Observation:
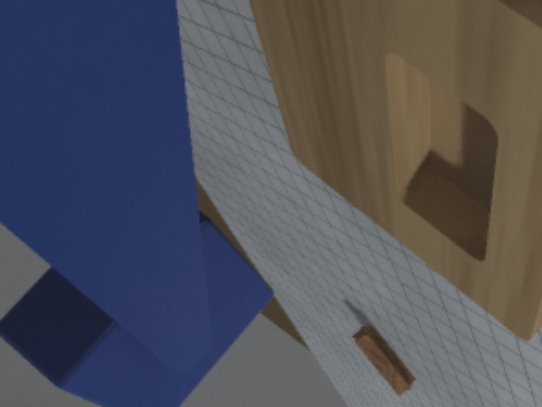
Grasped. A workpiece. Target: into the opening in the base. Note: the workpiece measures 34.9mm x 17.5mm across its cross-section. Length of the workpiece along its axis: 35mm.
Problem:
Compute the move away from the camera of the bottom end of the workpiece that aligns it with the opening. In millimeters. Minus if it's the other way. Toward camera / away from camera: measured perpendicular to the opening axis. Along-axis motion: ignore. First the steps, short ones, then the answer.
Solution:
Leading end at [215, 236], opening at [440, 168]
Gap along the axis ≈ 24.8 mm
Pushed straight in, it lands at [310, 155]
Its miss has a component of 87.7 px away from the camera
Scale that way ≈ 2.1 px/mm
Offset = 87.7 / 2.1 = 41.8 mm
=> -41.8

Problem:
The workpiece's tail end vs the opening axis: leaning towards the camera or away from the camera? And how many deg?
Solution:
Away, 5 deg

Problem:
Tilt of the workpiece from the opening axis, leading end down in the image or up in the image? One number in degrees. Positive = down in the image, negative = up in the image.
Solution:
-8

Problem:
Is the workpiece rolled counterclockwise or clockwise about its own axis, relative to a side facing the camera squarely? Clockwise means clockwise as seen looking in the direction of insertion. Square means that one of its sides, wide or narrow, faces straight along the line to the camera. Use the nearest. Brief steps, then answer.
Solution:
Across its leading end, its midline runs from [186, 215] to [245, 258]
Square to the camera, that would run from [181, 208] to [248, 263]
So it's rolled about 34° counterclockwise
=> Counterclockwise

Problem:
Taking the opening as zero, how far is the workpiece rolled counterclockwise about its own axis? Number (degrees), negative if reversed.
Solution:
2
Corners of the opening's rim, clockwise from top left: [383, 45], [499, 127], [484, 266], [397, 198]
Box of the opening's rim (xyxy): [383, 45, 499, 266]
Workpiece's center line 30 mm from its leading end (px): [103, 361]
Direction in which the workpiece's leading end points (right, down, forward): [0.60, -0.77, 0.23]
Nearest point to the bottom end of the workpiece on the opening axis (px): [324, 276]
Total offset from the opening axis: 44.8 mm
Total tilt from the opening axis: 9 deg
